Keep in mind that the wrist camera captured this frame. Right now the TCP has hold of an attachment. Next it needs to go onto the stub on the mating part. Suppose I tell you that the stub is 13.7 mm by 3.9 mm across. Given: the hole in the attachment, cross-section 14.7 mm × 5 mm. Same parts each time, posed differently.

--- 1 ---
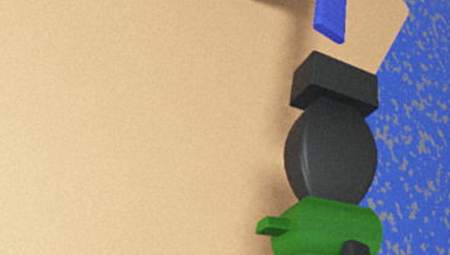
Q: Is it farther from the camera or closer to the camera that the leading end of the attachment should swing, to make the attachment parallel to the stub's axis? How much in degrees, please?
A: 0°

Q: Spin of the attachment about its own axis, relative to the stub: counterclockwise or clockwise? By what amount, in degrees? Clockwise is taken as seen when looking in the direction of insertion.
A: 11° counterclockwise

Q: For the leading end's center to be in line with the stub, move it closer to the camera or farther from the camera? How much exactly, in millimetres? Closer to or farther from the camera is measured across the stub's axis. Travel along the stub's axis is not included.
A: 2.7 mm closer

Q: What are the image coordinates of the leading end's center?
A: [336, 74]

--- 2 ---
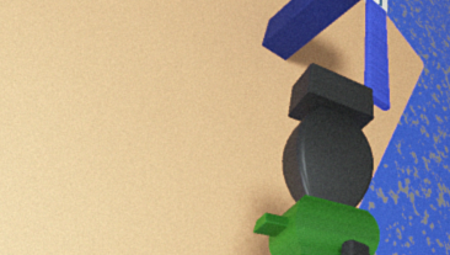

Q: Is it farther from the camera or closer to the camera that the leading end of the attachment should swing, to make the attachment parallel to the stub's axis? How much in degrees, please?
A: 0°

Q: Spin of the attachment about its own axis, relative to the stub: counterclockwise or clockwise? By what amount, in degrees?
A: 12° counterclockwise

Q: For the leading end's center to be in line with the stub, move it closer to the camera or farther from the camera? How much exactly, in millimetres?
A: 16.1 mm farther

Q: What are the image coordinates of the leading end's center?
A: [333, 88]

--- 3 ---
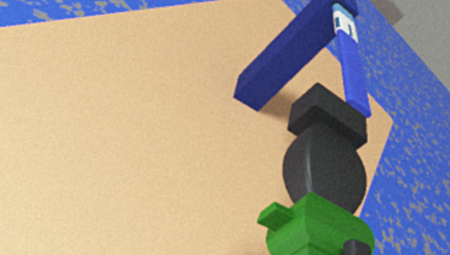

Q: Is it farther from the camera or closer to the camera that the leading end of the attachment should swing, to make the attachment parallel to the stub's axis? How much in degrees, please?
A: 1° farther

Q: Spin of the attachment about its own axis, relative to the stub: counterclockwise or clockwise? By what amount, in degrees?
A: 0°

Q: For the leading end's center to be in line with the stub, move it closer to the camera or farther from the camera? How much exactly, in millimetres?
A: 9.8 mm farther

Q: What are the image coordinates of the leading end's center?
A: [329, 111]

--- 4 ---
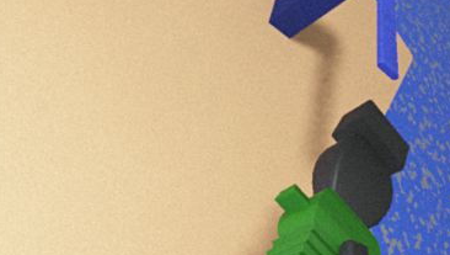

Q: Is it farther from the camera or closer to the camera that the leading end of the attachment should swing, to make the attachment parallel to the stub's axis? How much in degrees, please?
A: 22° closer

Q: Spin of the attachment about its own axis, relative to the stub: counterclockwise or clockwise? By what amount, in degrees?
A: 3° counterclockwise

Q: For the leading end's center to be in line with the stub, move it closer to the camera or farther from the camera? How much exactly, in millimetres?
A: 2.3 mm farther

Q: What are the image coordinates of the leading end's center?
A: [376, 131]

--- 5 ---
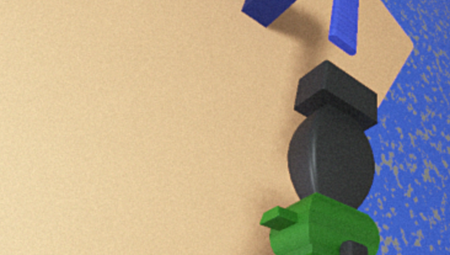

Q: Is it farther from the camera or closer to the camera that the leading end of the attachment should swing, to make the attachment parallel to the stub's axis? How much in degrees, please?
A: 0°

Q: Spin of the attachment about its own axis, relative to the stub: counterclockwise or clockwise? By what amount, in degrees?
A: 0°

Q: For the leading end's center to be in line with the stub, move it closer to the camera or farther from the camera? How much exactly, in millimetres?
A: 0.0 mm

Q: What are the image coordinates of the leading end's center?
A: [339, 87]

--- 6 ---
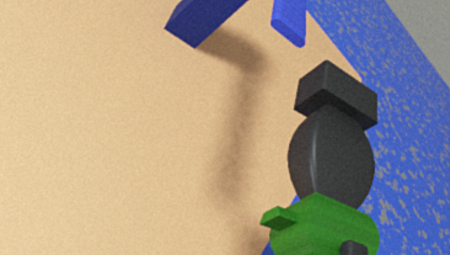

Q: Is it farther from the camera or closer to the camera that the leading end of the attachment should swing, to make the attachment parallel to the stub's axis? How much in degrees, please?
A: 8° farther

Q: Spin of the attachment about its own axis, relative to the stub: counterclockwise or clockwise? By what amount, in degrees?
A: 5° counterclockwise

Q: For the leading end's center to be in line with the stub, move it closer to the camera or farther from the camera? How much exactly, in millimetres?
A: 19.9 mm closer

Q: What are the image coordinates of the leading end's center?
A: [339, 87]
